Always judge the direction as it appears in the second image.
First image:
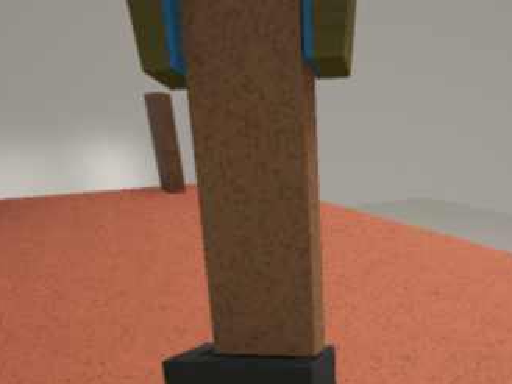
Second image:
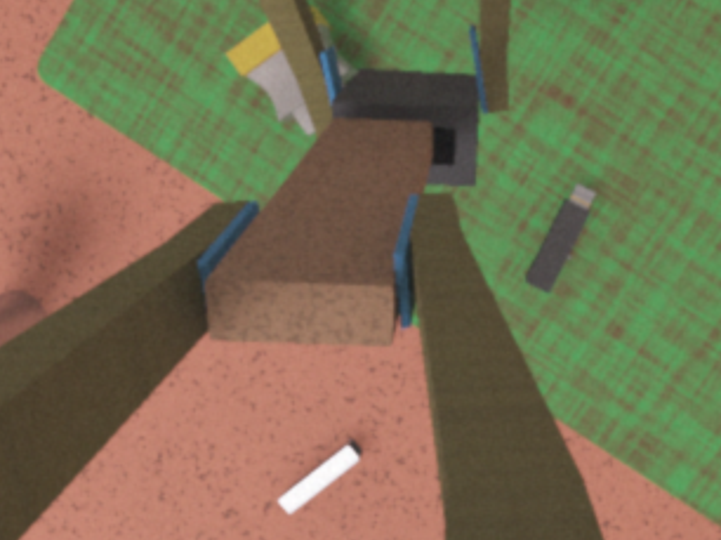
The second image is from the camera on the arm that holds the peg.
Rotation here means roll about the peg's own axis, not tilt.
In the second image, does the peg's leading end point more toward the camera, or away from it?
away

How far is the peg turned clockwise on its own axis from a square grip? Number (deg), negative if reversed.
5
